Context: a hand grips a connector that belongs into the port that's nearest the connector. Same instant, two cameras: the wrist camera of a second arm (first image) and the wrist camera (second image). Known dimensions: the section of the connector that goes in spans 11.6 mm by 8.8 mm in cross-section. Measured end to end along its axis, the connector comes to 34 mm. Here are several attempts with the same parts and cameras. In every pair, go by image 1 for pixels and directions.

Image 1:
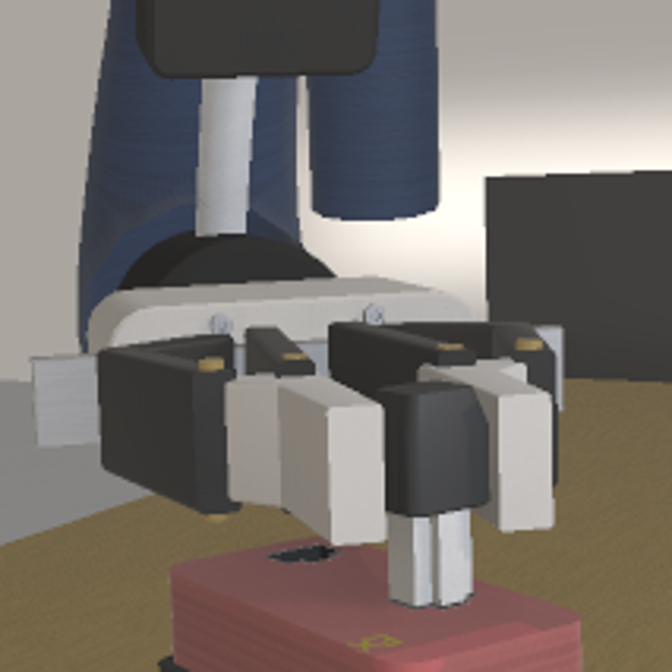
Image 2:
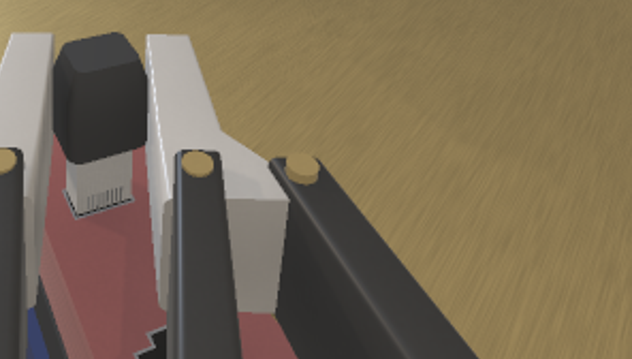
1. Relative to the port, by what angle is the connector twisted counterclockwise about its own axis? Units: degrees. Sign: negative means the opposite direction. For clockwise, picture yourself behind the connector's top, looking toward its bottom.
0
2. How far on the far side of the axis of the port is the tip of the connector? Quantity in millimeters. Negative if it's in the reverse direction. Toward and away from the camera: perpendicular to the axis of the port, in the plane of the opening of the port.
0.0
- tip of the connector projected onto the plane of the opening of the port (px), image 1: (430, 597)
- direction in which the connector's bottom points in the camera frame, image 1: [0.04, 0.99, 0.11]

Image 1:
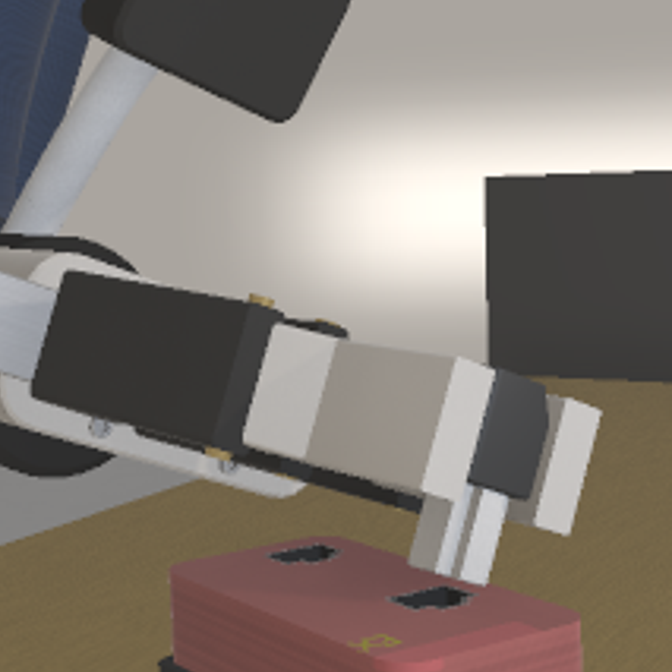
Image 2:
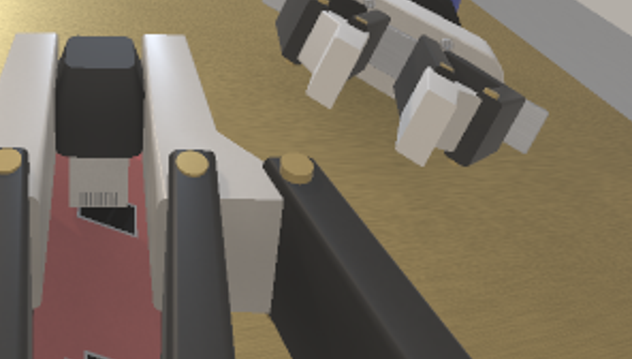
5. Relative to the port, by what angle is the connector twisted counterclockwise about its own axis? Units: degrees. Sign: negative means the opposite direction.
2
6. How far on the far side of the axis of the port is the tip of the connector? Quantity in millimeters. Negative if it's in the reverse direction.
2.1
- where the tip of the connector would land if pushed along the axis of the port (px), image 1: (446, 593)
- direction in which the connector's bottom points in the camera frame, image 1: [-0.27, 0.96, -0.08]

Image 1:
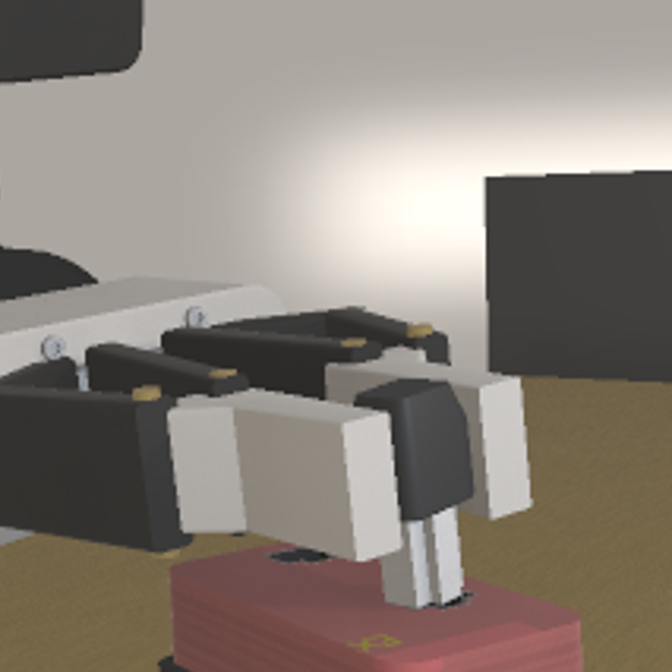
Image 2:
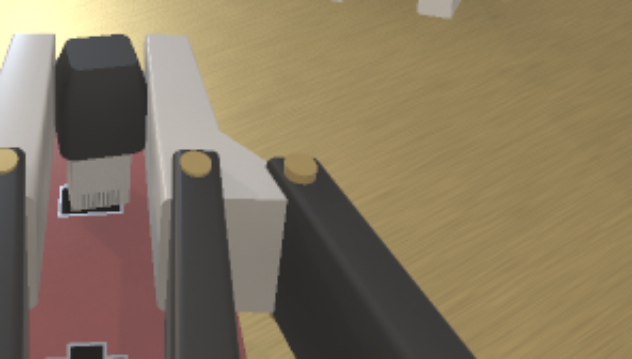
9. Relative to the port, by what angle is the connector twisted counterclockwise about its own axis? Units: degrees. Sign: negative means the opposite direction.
12
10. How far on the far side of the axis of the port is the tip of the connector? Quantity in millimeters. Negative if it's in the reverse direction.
-1.1
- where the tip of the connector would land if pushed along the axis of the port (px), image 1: (424, 599)
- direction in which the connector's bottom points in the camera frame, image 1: [0.13, 0.98, 0.17]

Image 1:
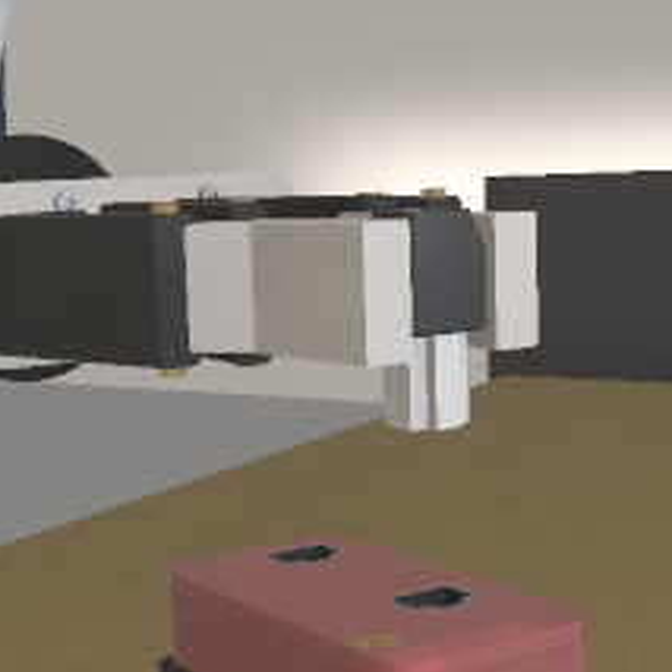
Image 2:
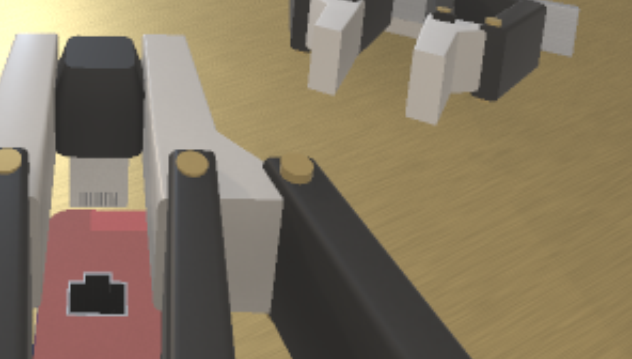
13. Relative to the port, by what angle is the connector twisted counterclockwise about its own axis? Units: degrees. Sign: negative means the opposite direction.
0
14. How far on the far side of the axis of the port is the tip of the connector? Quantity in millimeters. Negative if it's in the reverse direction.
0.0
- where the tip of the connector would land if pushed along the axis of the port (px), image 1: (431, 597)
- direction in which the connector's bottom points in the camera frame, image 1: [0.04, 0.99, 0.11]

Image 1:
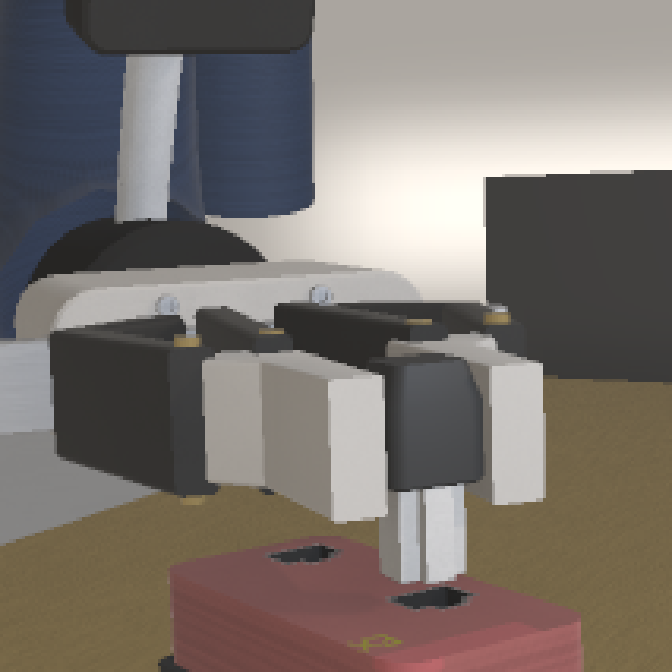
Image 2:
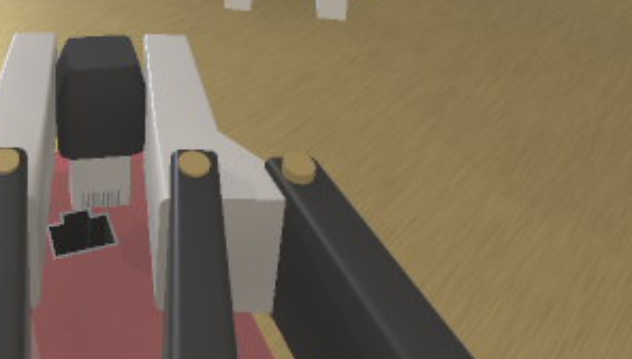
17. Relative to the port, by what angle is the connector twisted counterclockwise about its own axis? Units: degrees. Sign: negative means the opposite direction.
-9
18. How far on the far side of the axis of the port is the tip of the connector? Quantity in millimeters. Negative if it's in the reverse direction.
-5.6
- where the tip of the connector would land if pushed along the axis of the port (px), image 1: (423, 607)
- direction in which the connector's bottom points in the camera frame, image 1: [0.04, 0.99, 0.11]

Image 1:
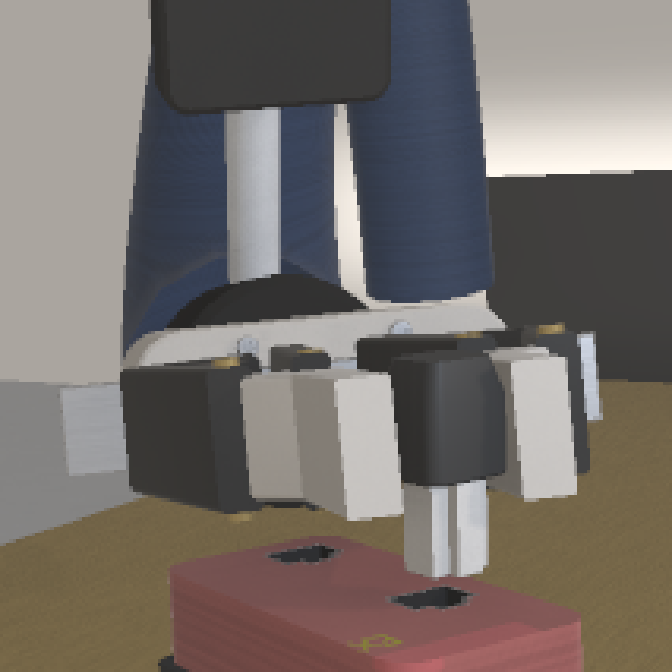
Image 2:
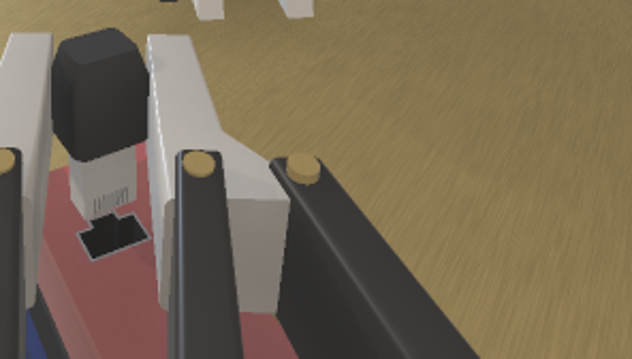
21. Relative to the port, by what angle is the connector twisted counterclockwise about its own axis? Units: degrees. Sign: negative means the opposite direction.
3
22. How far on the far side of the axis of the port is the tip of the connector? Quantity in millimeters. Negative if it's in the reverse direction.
-2.7
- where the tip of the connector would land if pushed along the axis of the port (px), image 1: (447, 602)
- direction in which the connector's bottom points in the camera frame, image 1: [0.04, 0.99, 0.11]
